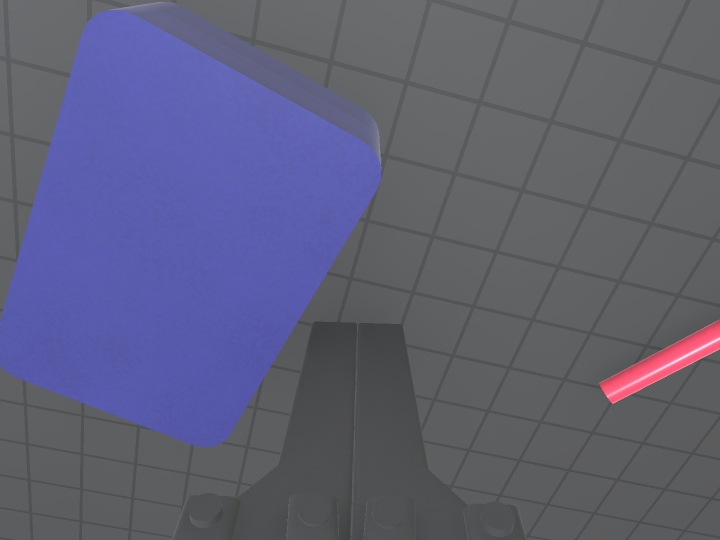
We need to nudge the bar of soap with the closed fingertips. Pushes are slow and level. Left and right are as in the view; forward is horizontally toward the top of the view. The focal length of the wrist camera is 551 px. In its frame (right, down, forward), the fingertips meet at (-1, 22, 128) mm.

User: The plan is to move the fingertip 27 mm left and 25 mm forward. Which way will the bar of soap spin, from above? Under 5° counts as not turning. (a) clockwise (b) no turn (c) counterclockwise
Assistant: b

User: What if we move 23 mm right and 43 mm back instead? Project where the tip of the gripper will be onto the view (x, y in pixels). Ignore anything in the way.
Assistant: (443, 493)
